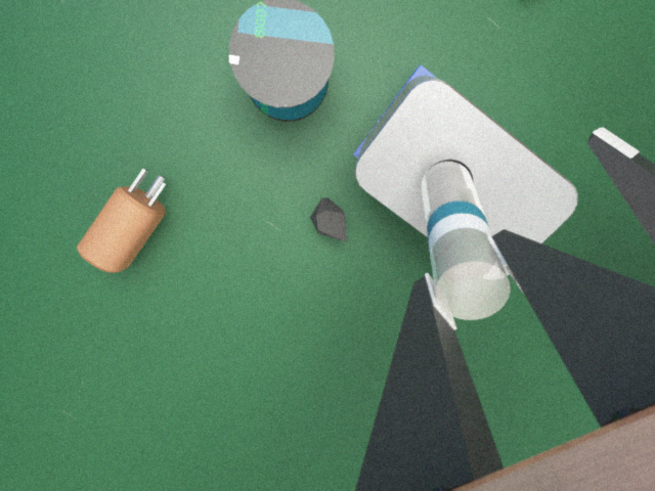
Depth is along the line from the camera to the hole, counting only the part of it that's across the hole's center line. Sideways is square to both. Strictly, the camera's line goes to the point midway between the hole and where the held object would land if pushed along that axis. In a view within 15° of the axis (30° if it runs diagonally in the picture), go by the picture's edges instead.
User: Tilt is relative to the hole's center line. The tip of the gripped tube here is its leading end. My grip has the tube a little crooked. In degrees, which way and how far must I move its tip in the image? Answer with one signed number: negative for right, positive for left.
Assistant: 4°
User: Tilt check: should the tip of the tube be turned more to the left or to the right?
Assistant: left
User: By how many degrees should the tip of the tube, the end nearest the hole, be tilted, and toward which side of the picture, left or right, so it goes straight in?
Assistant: 4° to the left
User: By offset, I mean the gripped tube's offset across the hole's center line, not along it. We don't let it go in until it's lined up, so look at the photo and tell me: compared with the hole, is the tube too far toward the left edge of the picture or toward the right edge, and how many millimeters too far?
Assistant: Toward the left edge, 1 mm
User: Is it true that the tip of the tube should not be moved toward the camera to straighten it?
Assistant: Yes
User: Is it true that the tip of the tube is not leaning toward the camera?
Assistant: No
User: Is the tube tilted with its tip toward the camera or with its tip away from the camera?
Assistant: It's tilted 9° with its tip toward the camera.
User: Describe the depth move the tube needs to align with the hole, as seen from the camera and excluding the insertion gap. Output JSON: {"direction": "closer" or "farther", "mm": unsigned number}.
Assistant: {"direction": "farther", "mm": 2}
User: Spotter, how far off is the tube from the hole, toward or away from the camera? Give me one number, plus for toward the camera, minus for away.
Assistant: +2 mm
